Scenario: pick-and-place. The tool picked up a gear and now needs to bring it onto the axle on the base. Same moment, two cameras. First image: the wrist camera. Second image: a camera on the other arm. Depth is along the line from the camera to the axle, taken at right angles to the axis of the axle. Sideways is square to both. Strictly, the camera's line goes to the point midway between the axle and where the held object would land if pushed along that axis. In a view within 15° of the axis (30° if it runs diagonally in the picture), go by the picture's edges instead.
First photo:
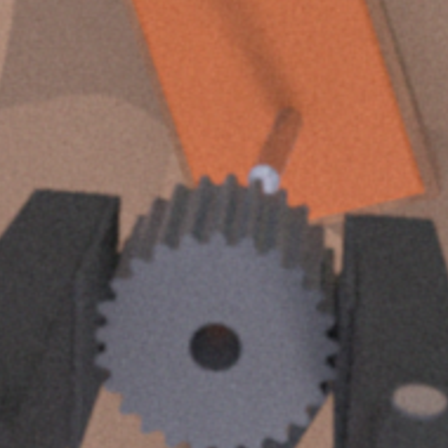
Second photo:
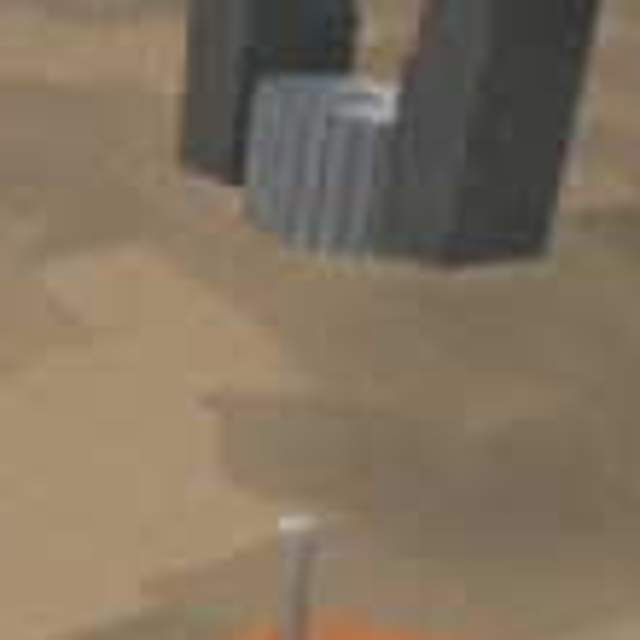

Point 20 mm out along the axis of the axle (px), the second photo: (304, 378)
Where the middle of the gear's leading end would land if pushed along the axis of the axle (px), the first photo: (276, 161)
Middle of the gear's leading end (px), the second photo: (345, 229)
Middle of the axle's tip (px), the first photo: (262, 183)
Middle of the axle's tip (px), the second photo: (295, 520)
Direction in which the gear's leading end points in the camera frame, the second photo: [-0.16, 0.94, 0.30]
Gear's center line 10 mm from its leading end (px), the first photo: (221, 315)
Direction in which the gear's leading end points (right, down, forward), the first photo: [0.06, -0.21, 0.98]
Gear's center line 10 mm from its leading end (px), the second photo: (356, 155)
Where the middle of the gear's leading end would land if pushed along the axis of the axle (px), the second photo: (326, 519)
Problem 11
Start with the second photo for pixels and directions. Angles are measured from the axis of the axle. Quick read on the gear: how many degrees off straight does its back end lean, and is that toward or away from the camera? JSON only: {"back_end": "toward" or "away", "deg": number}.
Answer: {"back_end": "toward", "deg": 4}
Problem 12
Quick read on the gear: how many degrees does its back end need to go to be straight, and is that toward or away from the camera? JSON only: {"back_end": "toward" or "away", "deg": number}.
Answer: {"back_end": "away", "deg": 4}
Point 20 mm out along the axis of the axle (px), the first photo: (239, 236)
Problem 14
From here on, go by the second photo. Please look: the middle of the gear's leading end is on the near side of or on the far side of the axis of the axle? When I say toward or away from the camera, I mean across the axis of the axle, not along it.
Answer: Far side
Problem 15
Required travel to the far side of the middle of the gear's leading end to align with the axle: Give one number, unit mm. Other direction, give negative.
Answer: -1.2
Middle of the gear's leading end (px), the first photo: (228, 276)
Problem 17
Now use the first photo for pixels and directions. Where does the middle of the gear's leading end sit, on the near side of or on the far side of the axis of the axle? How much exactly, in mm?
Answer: 4.3 mm to the near side
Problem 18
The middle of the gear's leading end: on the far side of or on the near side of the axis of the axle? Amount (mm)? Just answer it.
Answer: 4.3 mm to the near side
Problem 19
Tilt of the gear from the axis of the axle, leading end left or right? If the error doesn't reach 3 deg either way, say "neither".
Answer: Left
